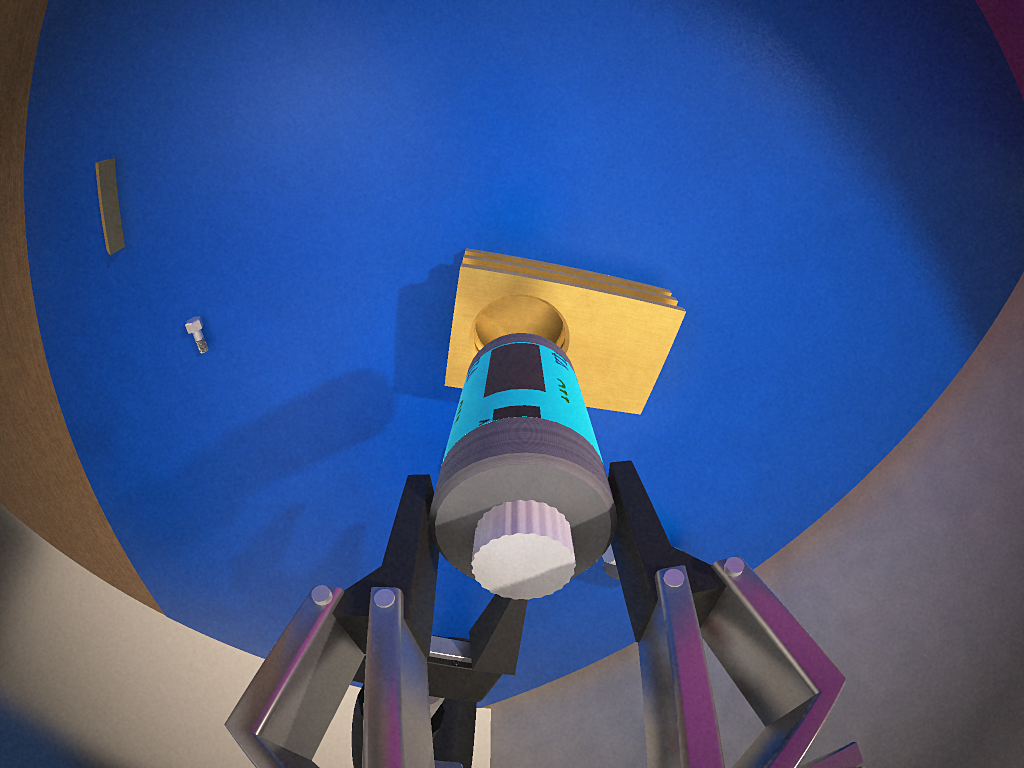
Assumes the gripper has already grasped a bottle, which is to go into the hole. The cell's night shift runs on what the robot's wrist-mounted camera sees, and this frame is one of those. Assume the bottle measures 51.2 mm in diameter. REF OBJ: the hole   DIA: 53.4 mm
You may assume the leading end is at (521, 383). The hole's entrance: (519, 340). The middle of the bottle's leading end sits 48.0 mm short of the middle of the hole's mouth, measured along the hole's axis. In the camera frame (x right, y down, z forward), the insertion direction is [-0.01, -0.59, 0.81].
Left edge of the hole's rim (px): (472, 342)
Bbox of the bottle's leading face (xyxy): [470, 336, 570, 427]
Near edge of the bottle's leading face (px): (519, 335)
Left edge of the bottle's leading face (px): (471, 385)
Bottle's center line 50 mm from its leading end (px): (521, 440)
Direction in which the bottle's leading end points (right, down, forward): [0.01, -0.41, 0.91]
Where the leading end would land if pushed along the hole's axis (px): (519, 333)
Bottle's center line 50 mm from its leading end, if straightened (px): (523, 462)

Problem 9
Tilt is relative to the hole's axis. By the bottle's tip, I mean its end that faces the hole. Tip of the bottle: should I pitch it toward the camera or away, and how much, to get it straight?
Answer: Toward, 12°

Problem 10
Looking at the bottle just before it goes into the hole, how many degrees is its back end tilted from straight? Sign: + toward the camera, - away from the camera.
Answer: +12°

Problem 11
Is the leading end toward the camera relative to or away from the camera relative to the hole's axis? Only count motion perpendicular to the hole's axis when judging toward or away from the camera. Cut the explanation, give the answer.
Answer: Toward

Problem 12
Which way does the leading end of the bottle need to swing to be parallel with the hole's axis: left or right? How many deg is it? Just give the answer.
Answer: 0°
